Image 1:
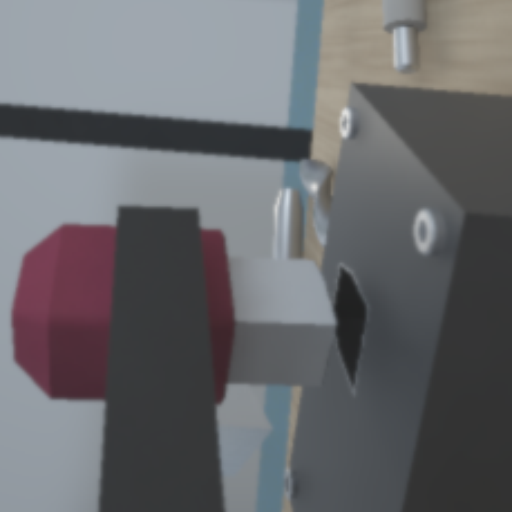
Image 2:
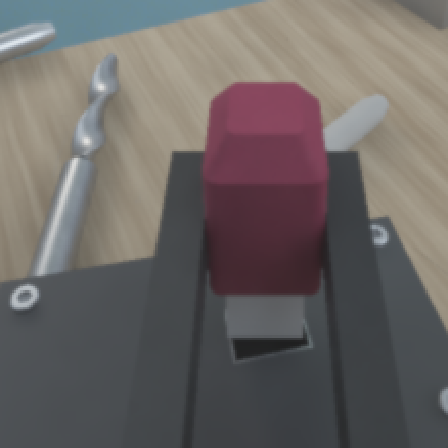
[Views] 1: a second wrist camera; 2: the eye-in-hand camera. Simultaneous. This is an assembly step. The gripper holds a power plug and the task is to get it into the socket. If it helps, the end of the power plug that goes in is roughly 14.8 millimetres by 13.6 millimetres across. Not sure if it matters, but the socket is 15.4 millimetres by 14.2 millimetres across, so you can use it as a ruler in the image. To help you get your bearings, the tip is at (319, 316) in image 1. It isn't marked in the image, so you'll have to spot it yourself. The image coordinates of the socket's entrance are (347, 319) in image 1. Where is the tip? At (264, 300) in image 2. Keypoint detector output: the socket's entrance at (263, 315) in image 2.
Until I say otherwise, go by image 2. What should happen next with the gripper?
Roll the power plug 13° counterclockwise, as seen from its tail end. Then push it straight in.
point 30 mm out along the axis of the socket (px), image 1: (160, 304)
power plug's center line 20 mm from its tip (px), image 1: (194, 312)
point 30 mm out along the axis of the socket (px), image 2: (269, 202)
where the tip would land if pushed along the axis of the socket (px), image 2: (264, 315)
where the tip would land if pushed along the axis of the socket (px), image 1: (347, 319)
